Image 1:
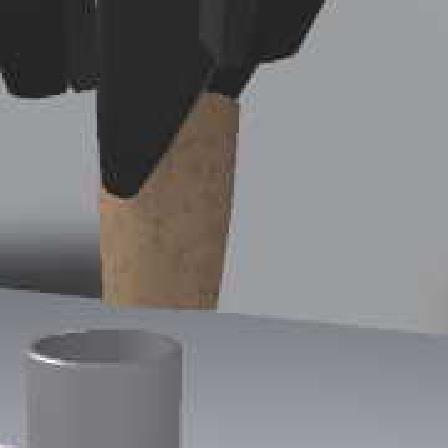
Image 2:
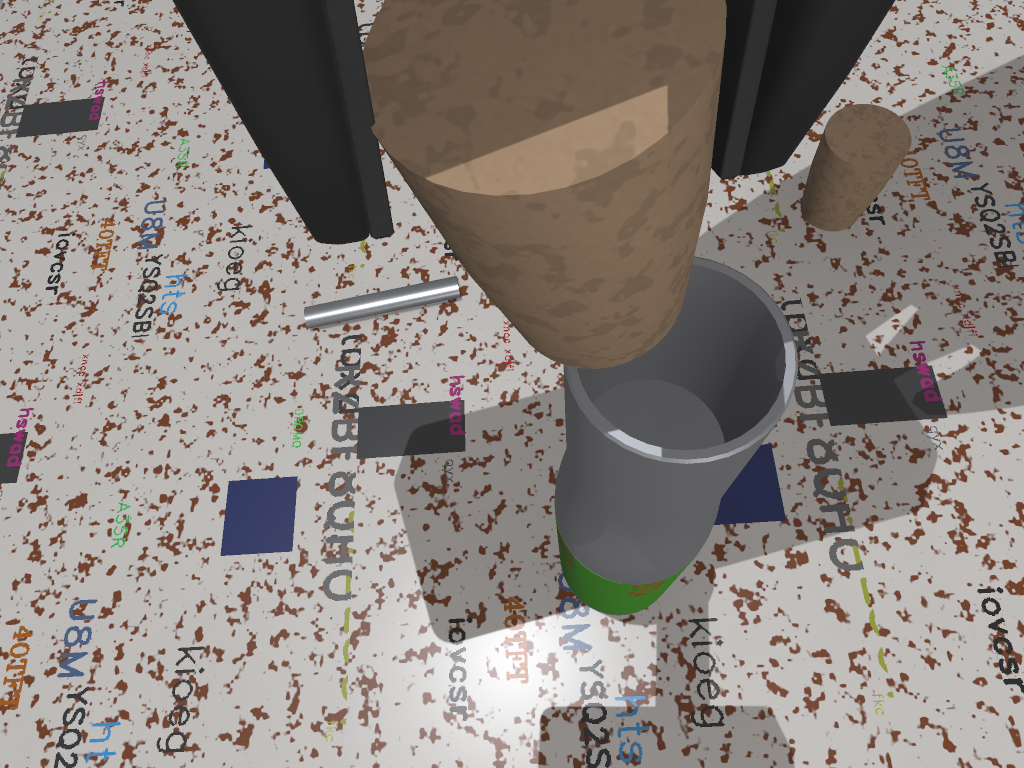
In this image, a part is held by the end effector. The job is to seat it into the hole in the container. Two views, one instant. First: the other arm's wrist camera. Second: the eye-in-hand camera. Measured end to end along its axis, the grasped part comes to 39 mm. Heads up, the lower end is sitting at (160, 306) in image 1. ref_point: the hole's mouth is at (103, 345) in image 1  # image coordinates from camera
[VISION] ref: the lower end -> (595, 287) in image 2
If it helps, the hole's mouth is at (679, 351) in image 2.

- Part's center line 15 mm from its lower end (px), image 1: (164, 227)
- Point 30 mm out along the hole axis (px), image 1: (101, 183)
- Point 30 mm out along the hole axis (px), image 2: (723, 205)
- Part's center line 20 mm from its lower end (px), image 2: (571, 191)
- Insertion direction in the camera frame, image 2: [0.08, 0.39, 0.92]
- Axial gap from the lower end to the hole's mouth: 6.4 mm
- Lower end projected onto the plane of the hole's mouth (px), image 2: (594, 312)
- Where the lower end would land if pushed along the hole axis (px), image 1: (160, 338)
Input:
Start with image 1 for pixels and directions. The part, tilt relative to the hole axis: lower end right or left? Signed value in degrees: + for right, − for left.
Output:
-3
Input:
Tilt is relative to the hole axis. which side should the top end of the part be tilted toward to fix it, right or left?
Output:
left
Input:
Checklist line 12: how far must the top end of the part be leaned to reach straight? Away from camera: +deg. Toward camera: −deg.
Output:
-8°
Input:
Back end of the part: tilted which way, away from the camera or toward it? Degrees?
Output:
Away from the camera, 8°
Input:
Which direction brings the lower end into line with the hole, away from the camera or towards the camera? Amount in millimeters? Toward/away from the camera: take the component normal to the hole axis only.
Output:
5.3 mm towards
